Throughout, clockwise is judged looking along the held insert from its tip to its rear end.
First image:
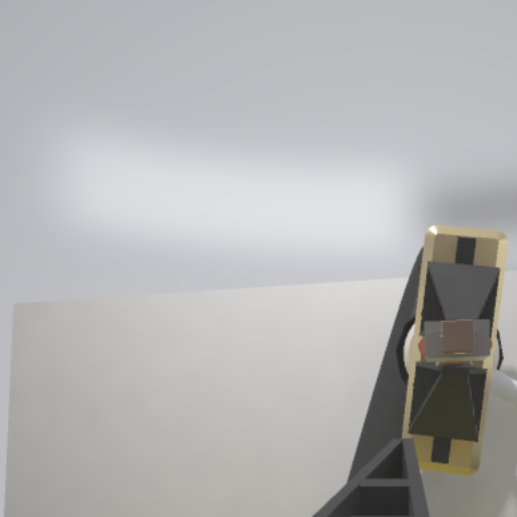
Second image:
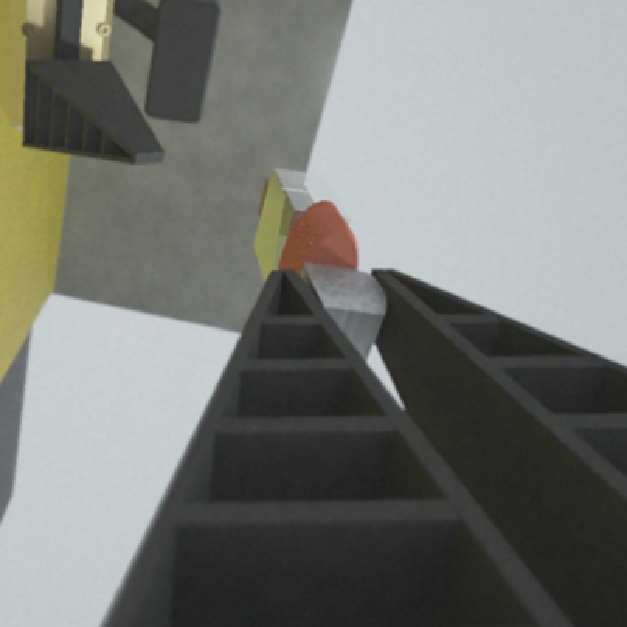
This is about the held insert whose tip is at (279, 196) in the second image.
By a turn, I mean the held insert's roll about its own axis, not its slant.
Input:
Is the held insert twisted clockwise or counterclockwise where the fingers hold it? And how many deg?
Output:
8 deg counterclockwise
